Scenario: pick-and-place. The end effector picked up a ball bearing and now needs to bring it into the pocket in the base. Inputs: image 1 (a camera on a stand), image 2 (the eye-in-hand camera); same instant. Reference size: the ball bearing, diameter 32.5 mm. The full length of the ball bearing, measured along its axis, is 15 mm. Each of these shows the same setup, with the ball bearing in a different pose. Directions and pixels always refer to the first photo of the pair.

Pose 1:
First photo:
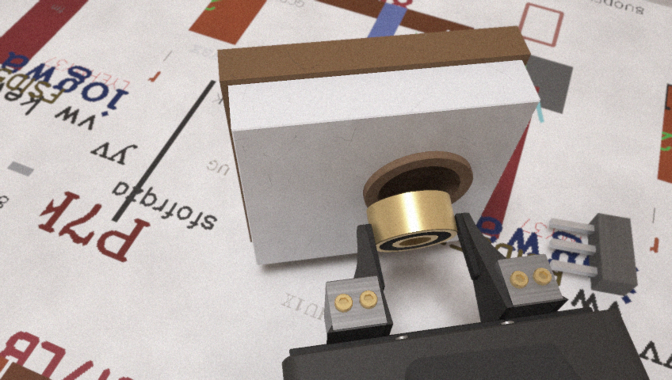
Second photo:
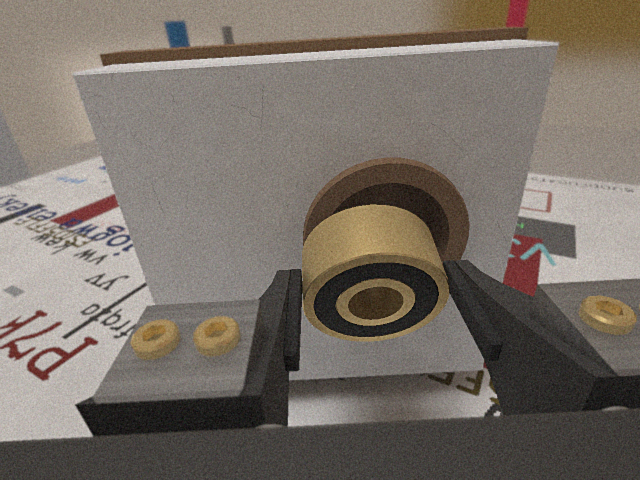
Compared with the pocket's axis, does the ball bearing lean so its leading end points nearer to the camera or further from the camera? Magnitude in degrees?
Nearer, 14 deg
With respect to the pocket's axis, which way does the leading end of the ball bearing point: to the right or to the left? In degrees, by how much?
Right, 4 deg

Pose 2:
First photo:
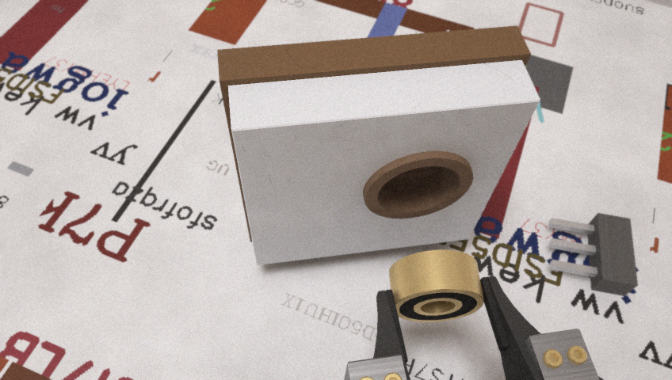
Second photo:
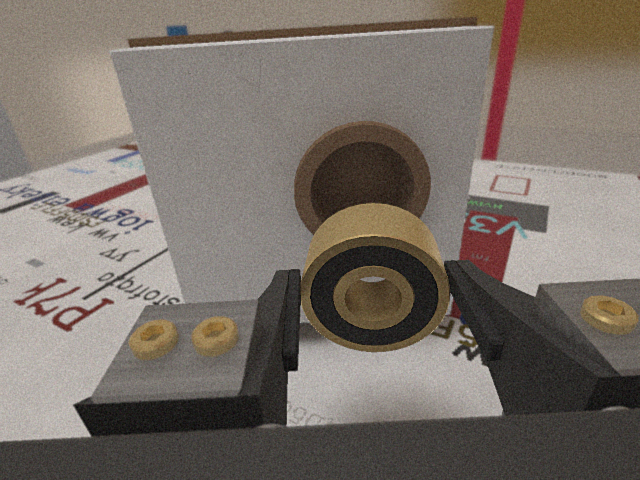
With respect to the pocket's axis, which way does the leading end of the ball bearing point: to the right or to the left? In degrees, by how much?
Right, 7 deg
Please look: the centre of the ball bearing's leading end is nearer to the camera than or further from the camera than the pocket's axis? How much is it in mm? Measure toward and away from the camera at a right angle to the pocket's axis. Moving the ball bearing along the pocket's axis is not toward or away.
Further, 5.0 mm

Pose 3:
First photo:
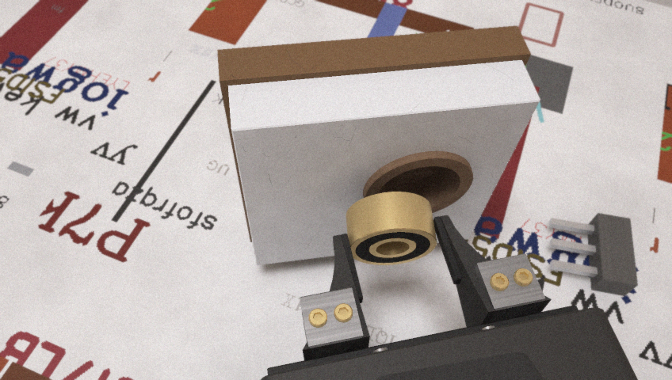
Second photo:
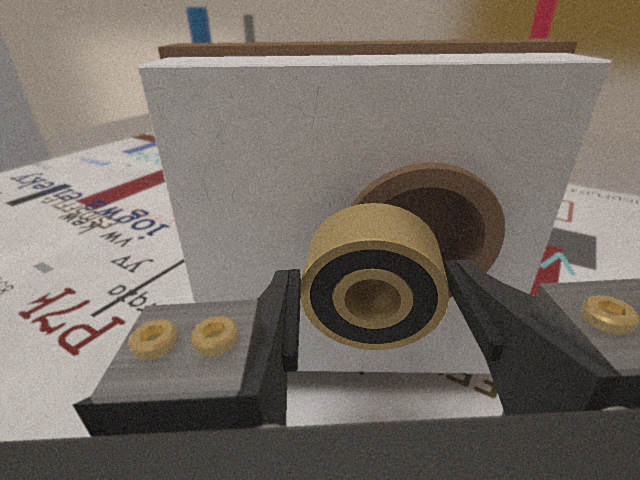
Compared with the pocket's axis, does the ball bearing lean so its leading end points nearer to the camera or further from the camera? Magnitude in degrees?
Nearer, 1 deg
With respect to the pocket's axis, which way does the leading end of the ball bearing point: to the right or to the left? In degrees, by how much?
Right, 6 deg
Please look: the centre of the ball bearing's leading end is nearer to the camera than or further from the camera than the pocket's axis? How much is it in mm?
Nearer, 4.0 mm
